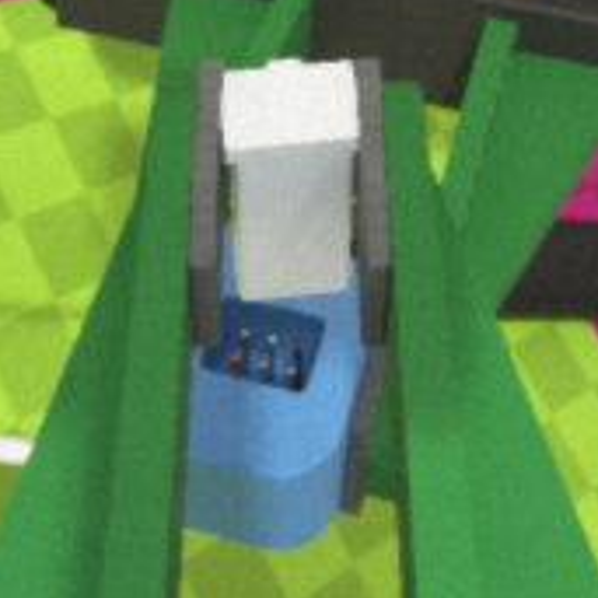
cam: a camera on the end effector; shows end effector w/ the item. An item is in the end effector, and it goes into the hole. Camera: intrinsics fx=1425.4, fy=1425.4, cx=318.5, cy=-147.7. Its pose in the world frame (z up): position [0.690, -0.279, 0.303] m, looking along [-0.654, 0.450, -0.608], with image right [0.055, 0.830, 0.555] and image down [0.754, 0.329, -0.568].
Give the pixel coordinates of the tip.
(290, 261)
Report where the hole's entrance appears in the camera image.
(263, 342)
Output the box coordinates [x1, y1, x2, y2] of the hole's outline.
[197, 293, 328, 395]
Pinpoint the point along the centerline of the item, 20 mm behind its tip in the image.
(289, 134)
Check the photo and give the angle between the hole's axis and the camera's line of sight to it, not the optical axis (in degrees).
32 degrees
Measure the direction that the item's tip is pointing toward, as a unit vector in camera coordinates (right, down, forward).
[-0.01, 0.77, 0.64]
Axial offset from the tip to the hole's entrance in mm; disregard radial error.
10.6 mm
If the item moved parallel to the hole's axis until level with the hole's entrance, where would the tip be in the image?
(290, 320)
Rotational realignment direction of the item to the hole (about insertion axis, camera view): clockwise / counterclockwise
clockwise
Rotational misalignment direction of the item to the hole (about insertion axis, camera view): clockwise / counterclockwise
counterclockwise
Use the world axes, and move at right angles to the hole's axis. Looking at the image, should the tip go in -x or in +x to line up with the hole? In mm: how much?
+x, 2.5 mm
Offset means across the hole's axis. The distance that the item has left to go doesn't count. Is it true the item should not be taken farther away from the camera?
Yes
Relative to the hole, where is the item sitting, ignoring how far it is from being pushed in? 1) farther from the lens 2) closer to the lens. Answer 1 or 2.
1
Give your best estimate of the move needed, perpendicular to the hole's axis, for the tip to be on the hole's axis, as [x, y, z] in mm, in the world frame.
[2.5, -2.7, -1.2]
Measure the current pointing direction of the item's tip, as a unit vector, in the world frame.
[0.16, 0.53, -0.83]
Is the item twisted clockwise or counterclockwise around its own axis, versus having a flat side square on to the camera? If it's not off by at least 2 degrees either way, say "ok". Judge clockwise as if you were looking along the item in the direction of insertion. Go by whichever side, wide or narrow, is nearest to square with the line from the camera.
counterclockwise
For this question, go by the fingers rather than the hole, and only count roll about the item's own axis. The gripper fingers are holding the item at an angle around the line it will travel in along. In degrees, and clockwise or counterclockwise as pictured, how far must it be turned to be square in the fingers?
7 degrees, clockwise
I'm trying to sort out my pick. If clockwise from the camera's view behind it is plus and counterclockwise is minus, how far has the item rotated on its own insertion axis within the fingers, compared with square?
-7°
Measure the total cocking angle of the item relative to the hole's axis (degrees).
0 degrees
